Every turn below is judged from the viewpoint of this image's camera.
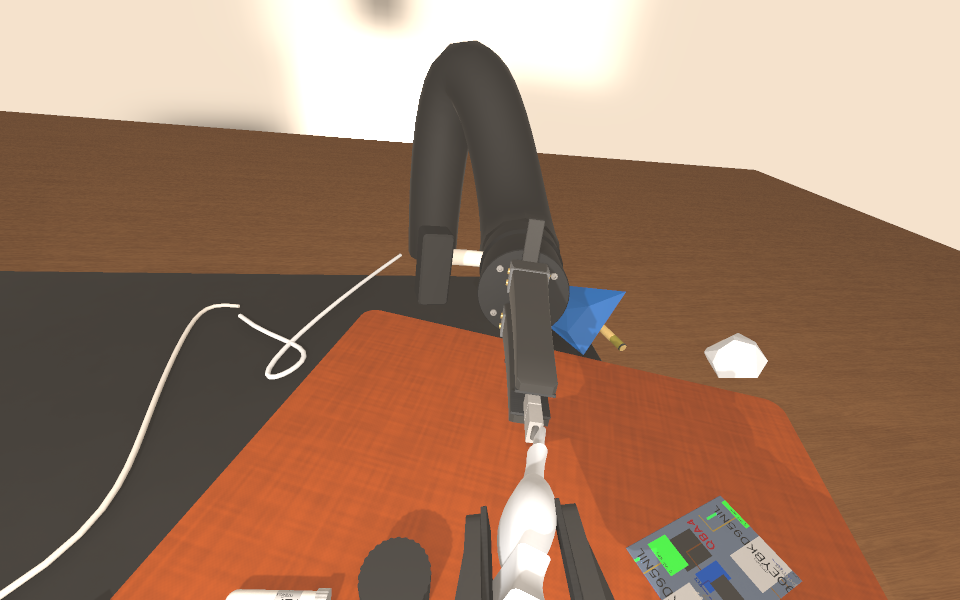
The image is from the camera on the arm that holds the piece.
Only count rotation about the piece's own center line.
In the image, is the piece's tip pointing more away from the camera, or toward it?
Away
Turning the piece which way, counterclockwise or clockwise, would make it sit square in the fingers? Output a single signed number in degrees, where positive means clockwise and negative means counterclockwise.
-29.7
